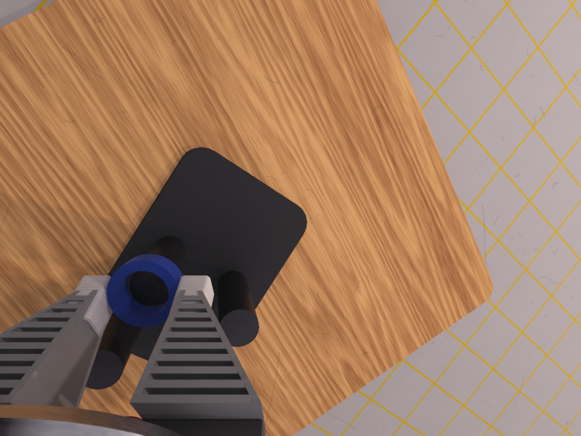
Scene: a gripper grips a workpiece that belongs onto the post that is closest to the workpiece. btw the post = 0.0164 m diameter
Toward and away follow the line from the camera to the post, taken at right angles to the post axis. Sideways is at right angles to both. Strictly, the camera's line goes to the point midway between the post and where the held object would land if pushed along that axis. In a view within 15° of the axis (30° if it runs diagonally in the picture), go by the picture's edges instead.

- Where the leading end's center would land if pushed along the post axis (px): (153, 282)
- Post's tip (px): (152, 285)
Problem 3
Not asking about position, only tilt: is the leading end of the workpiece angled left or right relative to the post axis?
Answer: Right
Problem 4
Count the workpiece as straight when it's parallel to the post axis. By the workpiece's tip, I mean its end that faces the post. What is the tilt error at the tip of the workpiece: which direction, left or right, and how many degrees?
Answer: Right, 7°
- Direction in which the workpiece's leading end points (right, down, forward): [-0.09, -0.17, 0.98]
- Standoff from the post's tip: 3.1 mm
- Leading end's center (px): (151, 285)
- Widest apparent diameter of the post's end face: 46 px
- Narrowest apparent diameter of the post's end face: 41 px
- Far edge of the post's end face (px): (143, 304)
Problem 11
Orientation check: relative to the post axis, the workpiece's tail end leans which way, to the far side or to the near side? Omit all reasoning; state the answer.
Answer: Far side
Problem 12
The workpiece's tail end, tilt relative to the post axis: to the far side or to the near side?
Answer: Far side
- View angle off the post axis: 22°
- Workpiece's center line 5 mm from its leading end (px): (146, 290)
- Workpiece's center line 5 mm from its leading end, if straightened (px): (149, 290)
